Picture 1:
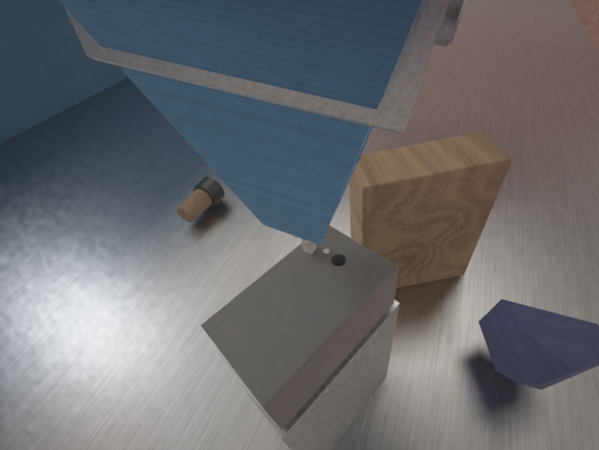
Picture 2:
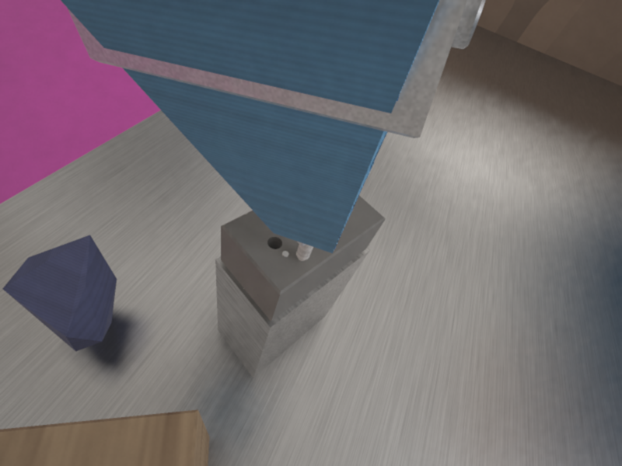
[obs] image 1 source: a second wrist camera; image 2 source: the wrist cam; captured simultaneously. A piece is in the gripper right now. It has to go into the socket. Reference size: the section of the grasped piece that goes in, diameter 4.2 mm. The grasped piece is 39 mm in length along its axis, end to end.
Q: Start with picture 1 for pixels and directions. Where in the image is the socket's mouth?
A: (338, 260)
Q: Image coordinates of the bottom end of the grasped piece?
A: (310, 251)
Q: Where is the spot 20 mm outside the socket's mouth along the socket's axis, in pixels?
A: (334, 213)
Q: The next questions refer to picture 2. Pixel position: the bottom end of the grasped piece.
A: (301, 257)
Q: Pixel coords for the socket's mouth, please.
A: (274, 242)
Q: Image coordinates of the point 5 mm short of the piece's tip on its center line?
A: (305, 248)
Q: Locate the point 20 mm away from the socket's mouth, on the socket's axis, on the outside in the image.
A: (284, 200)
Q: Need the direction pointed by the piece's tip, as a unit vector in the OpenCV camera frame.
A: [-0.23, 0.61, 0.76]
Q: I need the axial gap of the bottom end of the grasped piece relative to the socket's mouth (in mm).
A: 0 mm
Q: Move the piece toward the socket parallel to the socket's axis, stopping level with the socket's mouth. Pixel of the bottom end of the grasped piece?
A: (301, 258)
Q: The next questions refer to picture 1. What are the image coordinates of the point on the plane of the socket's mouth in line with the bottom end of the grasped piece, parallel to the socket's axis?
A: (310, 251)
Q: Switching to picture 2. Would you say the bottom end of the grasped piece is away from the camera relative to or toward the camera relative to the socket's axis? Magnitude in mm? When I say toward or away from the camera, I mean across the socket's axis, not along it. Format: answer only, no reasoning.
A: Toward, 3 mm
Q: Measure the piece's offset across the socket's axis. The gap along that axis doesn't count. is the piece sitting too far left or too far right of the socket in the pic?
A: too far right
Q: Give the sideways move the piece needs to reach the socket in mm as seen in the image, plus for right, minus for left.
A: -9 mm
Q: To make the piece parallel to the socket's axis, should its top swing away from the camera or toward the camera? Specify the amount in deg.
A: Toward, 1.6 degrees
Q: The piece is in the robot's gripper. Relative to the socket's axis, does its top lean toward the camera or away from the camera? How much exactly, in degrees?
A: Away, 1.6 degrees
